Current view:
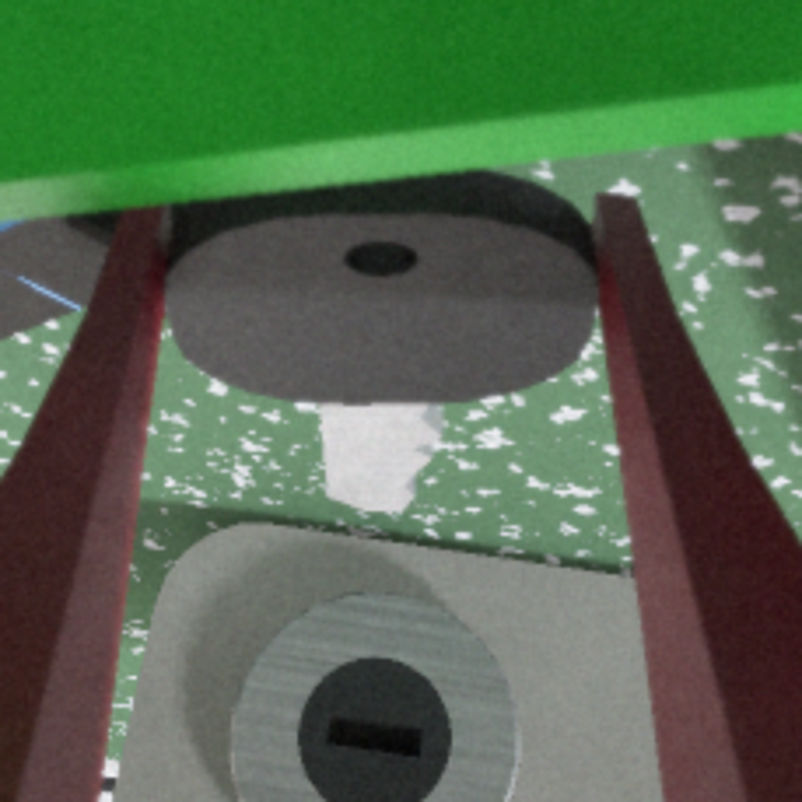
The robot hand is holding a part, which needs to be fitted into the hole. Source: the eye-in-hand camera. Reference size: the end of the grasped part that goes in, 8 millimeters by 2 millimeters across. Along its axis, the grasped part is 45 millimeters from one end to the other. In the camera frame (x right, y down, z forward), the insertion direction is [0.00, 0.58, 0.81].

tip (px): (384, 498)
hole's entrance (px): (374, 736)
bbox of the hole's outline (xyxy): [326, 714, 423, 758]
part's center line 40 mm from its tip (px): (381, 231)
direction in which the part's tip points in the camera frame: [0.01, 0.58, 0.81]
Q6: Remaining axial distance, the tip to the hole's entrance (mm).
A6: Unclear from nearly end-on: roughly 34 to 52 mm. A side view would help.
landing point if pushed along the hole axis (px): (383, 666)
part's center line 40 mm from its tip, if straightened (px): (385, 233)
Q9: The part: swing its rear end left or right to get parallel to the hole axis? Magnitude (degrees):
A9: 0°
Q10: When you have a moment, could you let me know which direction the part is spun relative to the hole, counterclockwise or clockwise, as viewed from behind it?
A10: Counterclockwise
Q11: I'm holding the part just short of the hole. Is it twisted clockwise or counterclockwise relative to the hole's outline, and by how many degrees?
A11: Counterclockwise, 8 degrees.
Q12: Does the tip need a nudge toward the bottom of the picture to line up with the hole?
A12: yes
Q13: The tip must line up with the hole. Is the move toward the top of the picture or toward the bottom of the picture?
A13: down
